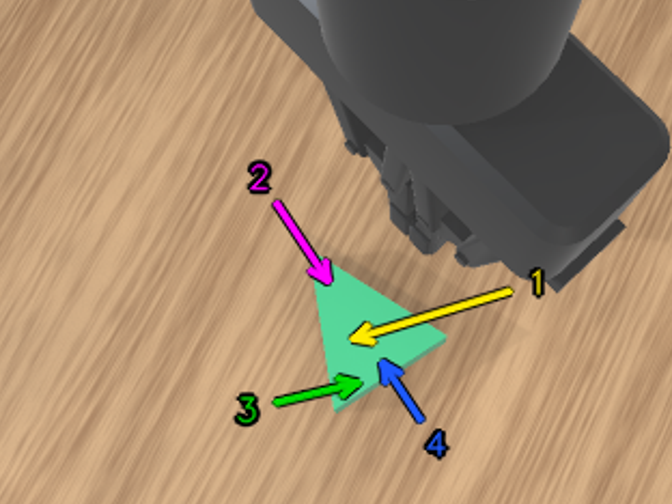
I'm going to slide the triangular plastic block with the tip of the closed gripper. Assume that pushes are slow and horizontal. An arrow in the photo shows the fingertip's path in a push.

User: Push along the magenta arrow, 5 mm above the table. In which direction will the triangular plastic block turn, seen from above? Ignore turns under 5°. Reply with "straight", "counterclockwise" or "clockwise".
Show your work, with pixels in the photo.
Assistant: The push goes from (276, 203) to (327, 280).
In the photo, it goes mostly down.
The center of mass is at (364, 334).
The push's line passes through the center of mass.
Pushing down, through the center of mass, slides it with almost no turn.
Answer: straight
